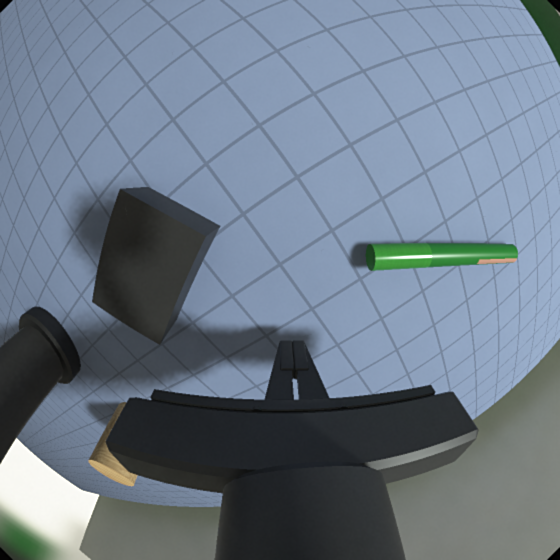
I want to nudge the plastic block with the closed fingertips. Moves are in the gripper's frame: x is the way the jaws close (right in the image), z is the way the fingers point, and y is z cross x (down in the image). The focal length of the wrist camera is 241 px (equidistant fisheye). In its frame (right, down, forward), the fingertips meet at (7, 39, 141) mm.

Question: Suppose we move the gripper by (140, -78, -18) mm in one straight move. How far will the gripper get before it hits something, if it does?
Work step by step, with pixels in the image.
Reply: Path of the gripper's tip: (291, 345) to (516, 240)
Height above the table: 22 mm to 40 mm
Nothing is in the way.
Answer: All the way

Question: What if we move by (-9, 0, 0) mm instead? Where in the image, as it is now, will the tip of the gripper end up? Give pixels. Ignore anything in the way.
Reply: (276, 345)
